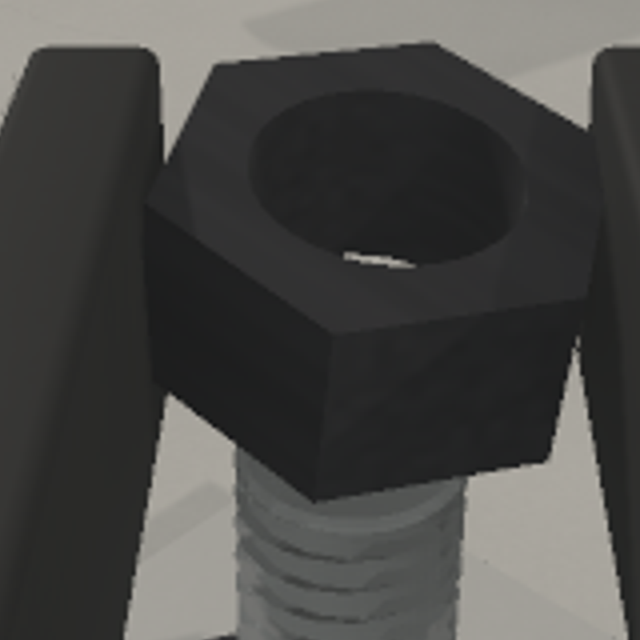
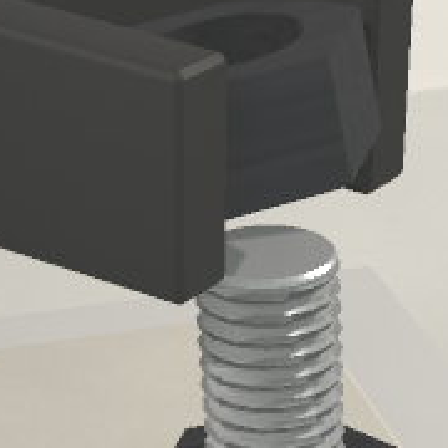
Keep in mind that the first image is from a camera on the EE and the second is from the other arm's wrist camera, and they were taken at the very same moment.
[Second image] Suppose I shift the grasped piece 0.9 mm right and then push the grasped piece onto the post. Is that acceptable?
Not yet. Tilt the grasped piece's top 9.1° right, pivoting on its leading end. Then make that move, and guide it straight on.
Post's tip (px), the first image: (352, 448)
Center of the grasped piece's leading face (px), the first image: (365, 340)
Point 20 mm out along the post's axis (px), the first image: (362, 92)
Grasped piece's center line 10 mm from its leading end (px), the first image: (388, 176)
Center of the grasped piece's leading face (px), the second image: (250, 167)
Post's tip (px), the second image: (266, 251)
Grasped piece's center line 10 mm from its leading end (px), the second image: (222, 43)
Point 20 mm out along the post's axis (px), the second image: (254, 4)
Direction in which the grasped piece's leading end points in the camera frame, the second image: [0.14, 0.83, 0.54]
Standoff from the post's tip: 7.1 mm
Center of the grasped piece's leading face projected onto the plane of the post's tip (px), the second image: (254, 251)
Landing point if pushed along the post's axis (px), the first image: (361, 458)

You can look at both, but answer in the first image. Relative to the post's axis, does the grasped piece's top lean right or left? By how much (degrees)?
Right, 4.3°
